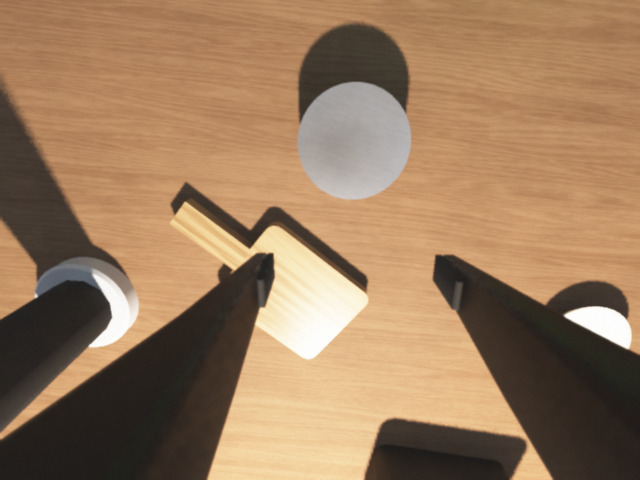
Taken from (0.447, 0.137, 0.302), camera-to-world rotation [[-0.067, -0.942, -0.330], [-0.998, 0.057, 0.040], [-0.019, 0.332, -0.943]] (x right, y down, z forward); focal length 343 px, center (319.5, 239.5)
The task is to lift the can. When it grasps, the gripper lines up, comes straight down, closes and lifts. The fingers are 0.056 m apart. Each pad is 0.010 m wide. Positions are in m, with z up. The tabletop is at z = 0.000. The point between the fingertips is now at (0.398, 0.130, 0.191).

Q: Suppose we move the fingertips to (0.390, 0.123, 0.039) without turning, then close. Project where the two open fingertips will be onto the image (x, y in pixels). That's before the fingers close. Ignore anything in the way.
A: (312, 195) and (385, 196)

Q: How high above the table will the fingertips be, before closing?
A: 0.039 m

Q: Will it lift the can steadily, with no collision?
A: No
